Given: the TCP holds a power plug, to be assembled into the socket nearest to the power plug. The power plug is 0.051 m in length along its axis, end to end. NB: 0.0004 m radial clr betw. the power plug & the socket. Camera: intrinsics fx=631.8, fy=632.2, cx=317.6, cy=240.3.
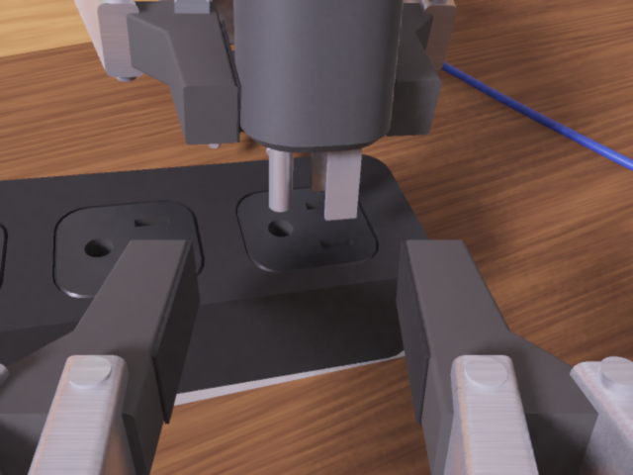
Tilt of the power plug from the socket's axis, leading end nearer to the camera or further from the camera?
nearer
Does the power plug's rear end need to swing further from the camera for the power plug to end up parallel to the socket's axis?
no
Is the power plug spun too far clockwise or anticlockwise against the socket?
clockwise
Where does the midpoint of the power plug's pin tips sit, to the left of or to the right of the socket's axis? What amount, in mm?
left, 0.1 mm
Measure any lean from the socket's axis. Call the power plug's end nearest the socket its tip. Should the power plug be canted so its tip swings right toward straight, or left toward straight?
Left
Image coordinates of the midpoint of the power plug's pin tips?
(308, 206)
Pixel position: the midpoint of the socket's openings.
(306, 225)
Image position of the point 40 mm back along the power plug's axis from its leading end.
(316, 4)
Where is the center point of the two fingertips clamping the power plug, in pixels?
(315, 112)
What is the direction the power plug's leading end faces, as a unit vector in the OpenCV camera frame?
[-0.04, 0.86, 0.52]
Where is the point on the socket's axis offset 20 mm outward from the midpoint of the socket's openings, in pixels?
(315, 151)
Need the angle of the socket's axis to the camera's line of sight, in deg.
48 degrees
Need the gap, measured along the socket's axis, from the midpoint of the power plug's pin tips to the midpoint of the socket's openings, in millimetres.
8.5 mm
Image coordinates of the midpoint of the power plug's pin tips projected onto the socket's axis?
(310, 196)
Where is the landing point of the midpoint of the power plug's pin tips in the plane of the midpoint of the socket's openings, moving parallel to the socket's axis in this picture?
(304, 235)
